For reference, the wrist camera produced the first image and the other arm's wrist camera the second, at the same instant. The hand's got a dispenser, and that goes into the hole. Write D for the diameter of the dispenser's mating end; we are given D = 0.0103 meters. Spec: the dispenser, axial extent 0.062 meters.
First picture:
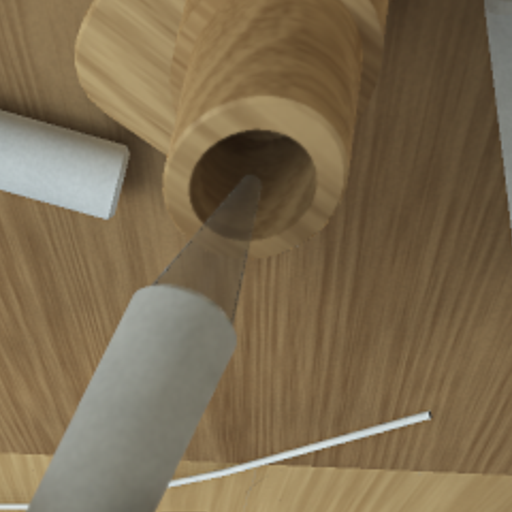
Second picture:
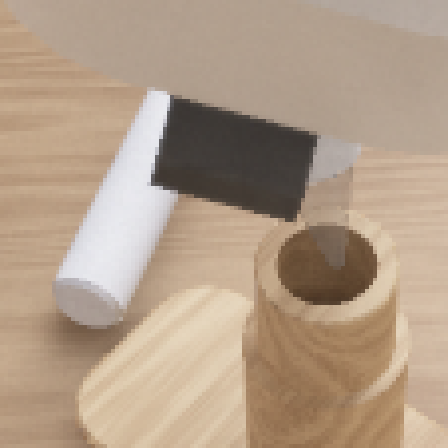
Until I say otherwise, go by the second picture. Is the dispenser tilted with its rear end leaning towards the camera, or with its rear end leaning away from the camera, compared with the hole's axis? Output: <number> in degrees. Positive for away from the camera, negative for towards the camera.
17
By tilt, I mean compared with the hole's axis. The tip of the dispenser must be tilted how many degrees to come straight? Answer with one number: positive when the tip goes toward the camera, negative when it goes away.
-17°
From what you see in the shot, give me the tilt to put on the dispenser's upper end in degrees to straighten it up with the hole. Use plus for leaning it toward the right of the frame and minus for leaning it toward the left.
10°
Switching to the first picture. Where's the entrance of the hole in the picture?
(251, 189)
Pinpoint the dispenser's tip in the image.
(252, 182)
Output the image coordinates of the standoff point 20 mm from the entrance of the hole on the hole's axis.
(225, 337)
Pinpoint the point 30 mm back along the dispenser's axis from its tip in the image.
(132, 427)
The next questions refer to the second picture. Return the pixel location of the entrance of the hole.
(326, 264)
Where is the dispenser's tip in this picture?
(336, 263)
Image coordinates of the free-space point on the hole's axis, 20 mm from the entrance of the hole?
(327, 168)
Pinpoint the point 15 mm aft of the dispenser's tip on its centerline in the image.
(316, 170)
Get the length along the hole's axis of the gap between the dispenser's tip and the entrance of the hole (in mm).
0 mm
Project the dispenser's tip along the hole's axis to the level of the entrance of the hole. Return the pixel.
(336, 265)
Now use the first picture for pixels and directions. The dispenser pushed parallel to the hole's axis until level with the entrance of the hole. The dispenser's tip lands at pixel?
(253, 179)
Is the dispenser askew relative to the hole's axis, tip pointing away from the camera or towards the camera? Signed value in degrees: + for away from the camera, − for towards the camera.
-12
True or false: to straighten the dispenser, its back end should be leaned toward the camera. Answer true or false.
true
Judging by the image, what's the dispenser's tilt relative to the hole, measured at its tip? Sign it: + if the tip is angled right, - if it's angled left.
15°
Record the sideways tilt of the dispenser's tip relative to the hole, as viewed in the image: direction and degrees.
Right, 15°
